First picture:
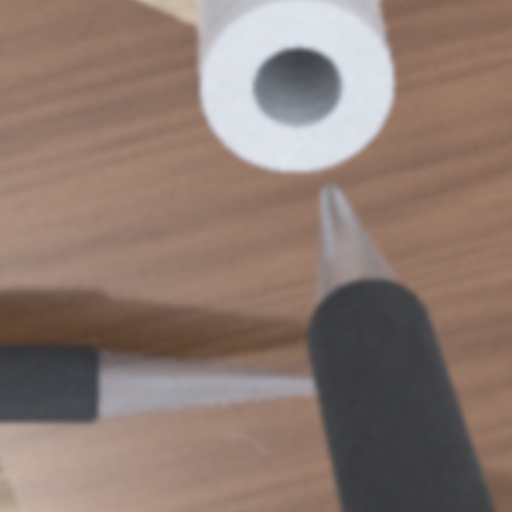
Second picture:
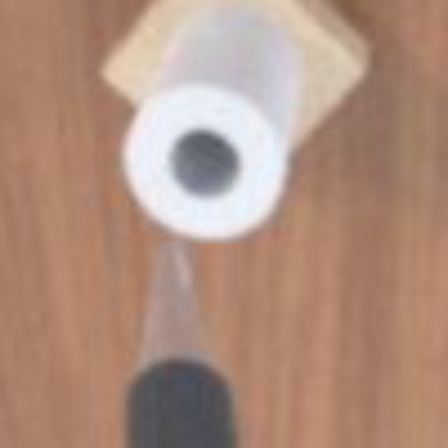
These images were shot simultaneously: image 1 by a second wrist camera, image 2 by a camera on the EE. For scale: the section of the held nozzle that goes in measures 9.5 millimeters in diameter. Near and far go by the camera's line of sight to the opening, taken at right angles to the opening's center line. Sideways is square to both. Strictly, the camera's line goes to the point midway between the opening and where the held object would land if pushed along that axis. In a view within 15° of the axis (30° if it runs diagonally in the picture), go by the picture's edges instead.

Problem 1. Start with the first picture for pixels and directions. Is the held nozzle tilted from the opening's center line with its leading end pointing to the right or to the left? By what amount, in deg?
left, 3°
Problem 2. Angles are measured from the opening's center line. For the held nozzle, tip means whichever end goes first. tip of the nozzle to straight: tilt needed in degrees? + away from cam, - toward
-10°
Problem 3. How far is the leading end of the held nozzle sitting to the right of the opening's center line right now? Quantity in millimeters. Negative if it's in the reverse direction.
+2
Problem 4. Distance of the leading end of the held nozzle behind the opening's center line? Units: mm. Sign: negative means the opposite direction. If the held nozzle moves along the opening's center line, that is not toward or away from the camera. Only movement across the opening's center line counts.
+2
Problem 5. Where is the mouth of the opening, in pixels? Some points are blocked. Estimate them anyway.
(297, 87)
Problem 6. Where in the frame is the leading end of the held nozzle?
(330, 194)
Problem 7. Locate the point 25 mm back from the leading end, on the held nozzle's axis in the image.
(356, 287)
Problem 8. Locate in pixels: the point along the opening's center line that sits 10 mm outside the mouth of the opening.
(303, 131)
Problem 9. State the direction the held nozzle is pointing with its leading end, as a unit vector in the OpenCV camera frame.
[-0.14, -0.39, 0.91]
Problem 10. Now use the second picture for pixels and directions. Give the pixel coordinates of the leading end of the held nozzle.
(169, 240)
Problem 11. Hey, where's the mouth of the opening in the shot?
(204, 164)
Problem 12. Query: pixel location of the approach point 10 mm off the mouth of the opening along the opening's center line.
(195, 193)
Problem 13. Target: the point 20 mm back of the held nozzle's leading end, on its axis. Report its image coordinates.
(174, 324)
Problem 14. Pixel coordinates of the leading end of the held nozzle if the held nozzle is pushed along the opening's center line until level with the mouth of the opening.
(190, 176)
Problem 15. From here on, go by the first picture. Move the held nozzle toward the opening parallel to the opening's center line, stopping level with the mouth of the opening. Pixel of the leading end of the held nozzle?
(317, 99)
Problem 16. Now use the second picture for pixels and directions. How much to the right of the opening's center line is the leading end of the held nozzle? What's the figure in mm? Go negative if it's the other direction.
-1
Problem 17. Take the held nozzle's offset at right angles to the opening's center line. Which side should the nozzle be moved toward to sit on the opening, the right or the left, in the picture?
right
